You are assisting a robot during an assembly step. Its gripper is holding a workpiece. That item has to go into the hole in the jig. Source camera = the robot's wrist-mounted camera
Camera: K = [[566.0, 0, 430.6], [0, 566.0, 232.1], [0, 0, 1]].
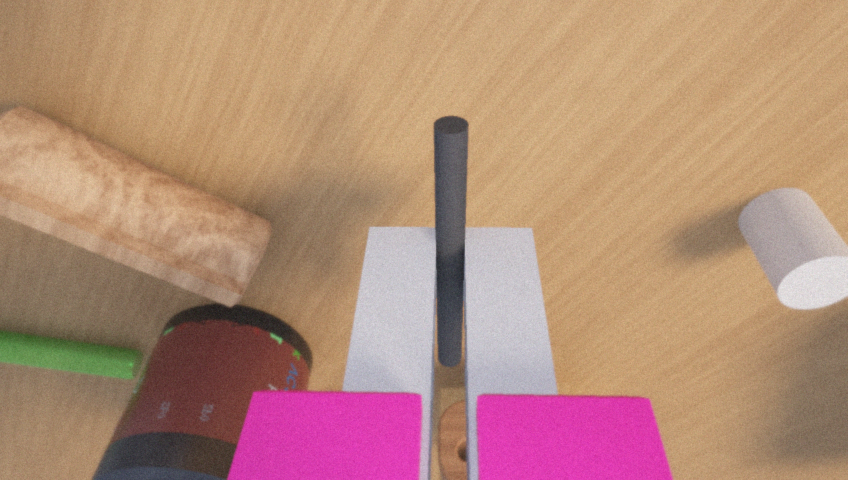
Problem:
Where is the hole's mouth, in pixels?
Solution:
(468,450)

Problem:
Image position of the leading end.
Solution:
(449,356)

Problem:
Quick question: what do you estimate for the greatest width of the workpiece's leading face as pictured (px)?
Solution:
24 px

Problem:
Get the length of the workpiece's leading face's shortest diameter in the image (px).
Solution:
20 px

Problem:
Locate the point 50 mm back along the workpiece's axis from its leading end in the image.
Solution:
(450,177)

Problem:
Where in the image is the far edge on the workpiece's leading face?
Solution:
(448,347)

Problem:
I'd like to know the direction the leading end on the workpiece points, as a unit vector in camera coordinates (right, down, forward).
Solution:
[0.02, 0.74, 0.67]

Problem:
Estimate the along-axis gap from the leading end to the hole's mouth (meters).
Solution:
0.049 m

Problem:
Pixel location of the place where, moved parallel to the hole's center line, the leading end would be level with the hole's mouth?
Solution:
(466,459)

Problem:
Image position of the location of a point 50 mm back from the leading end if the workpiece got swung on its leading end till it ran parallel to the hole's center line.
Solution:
(420,179)

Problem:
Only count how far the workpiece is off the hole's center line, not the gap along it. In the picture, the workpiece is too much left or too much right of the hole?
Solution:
Too much left

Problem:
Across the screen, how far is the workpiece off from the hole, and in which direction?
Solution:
1 mm to the left

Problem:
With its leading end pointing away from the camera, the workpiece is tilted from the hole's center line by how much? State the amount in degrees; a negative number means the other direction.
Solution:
1

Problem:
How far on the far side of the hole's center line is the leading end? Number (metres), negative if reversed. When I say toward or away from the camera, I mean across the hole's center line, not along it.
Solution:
-0.003

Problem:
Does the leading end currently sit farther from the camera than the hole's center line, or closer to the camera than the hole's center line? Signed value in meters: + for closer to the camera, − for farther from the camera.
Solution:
0.003

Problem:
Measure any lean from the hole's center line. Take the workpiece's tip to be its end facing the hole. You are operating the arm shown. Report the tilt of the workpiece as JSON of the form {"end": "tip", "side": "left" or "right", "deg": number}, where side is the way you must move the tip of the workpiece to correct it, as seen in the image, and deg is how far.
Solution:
{"end": "tip", "side": "right", "deg": 6}

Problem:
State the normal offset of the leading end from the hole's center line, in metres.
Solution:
0.003 m
